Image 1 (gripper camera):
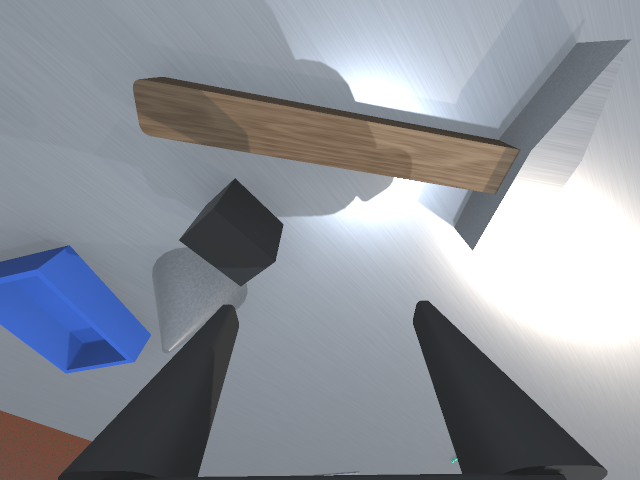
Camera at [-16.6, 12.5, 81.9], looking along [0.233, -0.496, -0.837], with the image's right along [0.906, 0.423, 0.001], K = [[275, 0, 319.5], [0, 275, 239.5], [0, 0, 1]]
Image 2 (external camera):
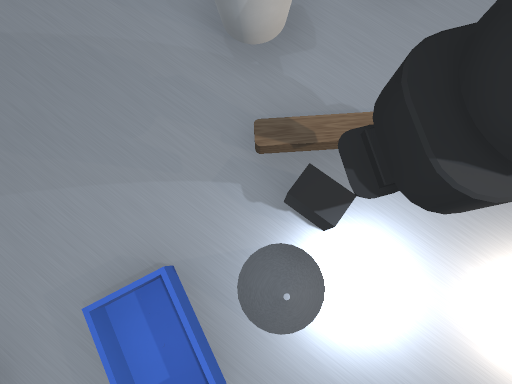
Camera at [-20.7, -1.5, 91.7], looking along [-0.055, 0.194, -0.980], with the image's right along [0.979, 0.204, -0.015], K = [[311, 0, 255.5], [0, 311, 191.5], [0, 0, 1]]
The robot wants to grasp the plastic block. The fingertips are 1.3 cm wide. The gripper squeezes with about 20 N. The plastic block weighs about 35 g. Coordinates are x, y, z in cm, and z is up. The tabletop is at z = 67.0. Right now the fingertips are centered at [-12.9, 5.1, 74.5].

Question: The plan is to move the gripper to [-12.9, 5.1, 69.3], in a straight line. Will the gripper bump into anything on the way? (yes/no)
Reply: yes

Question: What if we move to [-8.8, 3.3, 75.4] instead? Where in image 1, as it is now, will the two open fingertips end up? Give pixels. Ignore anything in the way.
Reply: [313, 385] and [474, 382]

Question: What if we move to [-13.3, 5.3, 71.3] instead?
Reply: [248, 259] and [391, 256]

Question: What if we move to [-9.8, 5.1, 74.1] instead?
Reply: [310, 328] and [472, 325]

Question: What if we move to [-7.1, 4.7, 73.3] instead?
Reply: [358, 336] and [502, 333]

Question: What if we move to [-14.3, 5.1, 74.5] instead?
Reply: [203, 305] and [385, 301]

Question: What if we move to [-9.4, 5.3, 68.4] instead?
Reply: [320, 251] and [435, 248]

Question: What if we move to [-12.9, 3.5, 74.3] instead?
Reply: [227, 335] and [390, 332]

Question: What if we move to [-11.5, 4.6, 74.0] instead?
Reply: [269, 322] and [432, 319]
